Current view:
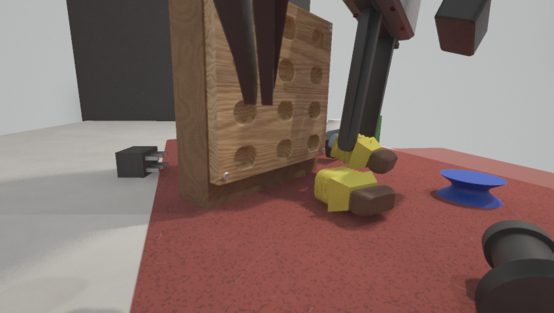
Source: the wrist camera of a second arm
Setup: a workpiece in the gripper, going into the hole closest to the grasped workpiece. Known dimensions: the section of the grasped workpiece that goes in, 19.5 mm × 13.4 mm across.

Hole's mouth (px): (313, 143)
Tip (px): (333, 140)
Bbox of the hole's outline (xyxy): [307, 135, 319, 151]
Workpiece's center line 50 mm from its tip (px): (383, 161)
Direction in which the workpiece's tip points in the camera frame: [-0.75, -0.40, 0.53]
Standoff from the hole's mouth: 21.1 mm
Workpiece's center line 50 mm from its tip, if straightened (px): (387, 146)
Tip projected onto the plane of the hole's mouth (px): (314, 137)
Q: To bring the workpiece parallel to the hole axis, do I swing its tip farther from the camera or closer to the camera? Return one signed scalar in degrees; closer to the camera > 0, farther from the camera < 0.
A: -3
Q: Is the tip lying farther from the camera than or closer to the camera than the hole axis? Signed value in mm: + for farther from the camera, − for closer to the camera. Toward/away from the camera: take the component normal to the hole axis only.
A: 0.1
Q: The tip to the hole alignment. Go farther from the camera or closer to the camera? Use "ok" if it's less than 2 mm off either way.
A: ok
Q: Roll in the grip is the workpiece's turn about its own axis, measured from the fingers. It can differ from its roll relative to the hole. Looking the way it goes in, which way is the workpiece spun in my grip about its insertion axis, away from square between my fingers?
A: Counterclockwise
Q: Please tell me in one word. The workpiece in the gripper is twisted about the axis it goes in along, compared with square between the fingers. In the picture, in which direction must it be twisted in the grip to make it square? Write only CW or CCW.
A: CW
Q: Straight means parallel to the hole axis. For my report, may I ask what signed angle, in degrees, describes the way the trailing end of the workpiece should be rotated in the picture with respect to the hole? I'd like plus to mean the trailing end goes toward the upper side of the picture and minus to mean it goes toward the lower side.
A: +15°
